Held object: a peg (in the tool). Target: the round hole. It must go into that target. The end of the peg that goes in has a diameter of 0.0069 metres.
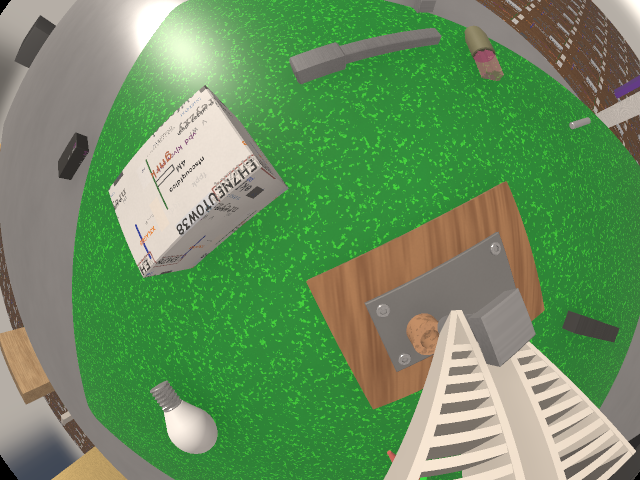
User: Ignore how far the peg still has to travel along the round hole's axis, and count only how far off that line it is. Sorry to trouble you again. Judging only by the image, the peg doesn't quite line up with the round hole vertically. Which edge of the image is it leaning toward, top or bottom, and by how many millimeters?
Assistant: Top, 10 mm

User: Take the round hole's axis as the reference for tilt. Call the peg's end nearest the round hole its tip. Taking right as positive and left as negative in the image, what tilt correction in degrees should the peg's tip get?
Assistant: 2°

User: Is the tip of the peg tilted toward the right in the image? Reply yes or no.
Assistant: no

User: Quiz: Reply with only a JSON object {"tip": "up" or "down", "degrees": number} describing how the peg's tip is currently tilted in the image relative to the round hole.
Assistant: {"tip": "down", "degrees": 19}

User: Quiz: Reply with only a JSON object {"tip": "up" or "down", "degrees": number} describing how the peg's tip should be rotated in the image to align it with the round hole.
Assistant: {"tip": "up", "degrees": 19}
